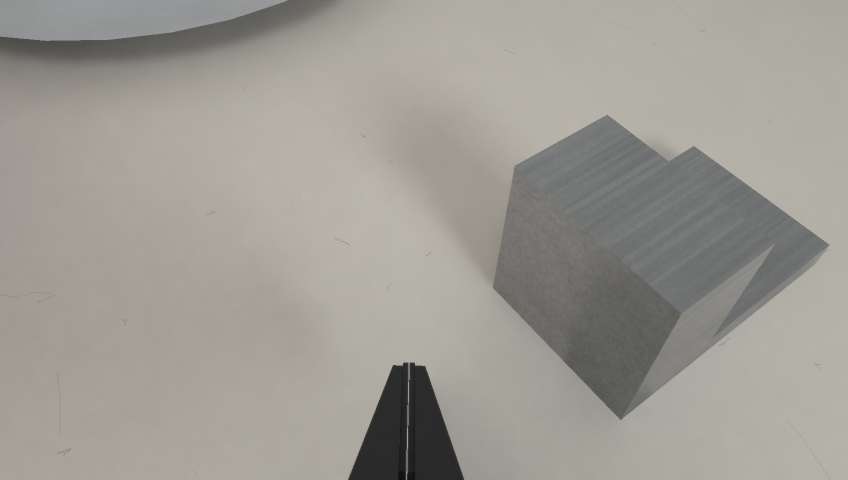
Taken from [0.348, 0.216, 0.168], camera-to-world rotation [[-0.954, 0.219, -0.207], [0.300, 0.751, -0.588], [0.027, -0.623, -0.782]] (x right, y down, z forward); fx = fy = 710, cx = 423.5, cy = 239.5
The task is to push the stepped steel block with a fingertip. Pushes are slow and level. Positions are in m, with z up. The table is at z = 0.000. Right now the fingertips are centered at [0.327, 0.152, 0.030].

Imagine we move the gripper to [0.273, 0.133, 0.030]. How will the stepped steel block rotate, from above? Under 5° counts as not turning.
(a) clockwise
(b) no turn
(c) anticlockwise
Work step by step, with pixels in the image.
The push goes from [408, 396] to [599, 265].
In the image, it goes mostly right.
The center of mass is at [637, 261]. Projected to the push's height, it's at [647, 236].
The push's line passes through the center of mass.
Pushing right, through the center of mass, slides it with almost no turn.
Answer: b

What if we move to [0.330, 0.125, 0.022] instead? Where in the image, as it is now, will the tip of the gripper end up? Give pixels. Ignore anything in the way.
[365, 316]

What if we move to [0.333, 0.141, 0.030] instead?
[369, 358]
